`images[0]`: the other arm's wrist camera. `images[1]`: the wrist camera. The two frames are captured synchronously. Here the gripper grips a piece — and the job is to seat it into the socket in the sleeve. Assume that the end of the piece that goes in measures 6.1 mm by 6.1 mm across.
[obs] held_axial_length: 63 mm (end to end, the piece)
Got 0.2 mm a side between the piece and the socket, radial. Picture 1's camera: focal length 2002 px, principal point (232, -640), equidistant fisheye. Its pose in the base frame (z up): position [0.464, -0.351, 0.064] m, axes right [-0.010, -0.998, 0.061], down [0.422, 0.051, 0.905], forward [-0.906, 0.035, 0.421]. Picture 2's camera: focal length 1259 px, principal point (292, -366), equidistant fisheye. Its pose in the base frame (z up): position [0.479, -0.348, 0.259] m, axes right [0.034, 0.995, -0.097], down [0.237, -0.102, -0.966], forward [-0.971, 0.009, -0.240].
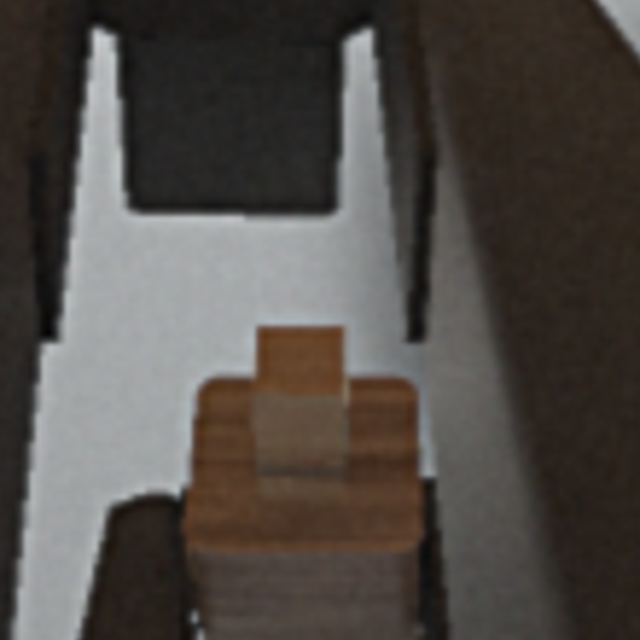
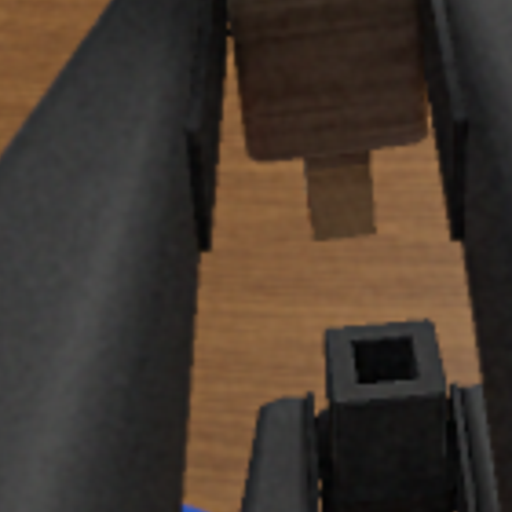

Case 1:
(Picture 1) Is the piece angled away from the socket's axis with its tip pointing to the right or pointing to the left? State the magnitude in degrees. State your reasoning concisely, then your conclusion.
Tip at (299, 359)
30 mm back along its center line: (309, 564)
If it were straight, that would be at (293, 578)
The difference has a component of 16.9 px to the right
At about 12.96 px/mm, that's 16.9 / 12.96 = 1.3 mm
Its tail end leans asin(1.3 / 30) = 2° that way, so its tip points to the left
Answer: Left, 2 deg
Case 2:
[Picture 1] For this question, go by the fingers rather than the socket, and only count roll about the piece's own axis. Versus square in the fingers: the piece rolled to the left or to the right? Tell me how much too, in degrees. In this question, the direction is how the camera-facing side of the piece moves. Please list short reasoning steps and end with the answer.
Across its tip, its midline runs from (253, 358) to (345, 359)
Square in the fingers, that would run from (253, 361) to (345, 356)
So it's rolled about 5° to the left
Answer: Left, 5 deg
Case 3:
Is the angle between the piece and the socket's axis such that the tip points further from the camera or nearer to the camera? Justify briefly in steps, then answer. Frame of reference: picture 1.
Tip at (299, 359)
30 mm back along its center line: (309, 564)
If it were straight, that would be at (293, 578)
The difference has a component of 13.7 px further from the camera
At about 10.48 px/mm, that's 13.7 / 10.48 = 1.3 mm
Its tail end leans asin(1.3 / 30) = 2° that way, so its tip points nearer to the camera
Answer: Nearer
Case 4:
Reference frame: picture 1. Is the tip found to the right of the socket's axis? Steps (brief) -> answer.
Tip at (299, 359), socket at (234, 143)
Gap along the axis ≈ 21.6 mm
Pushed straight in, it lands at (305, 146)
Its miss has a component of 70.8 px to the right
Scale that way ≈ 16.78 px/mm
Offset = 70.8 / 16.78 = 4.2 mm
Answer: Yes
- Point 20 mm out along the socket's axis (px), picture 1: (236, 342)
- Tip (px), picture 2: (341, 220)
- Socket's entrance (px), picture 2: (384, 359)
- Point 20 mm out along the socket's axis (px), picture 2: (383, 227)
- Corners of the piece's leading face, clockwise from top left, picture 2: (307, 205), (368, 198), (376, 235), (313, 243)
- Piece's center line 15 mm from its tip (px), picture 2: (330, 97)
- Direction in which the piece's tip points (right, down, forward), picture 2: [0.09, 0.98, 0.20]
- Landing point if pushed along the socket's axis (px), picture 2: (345, 363)
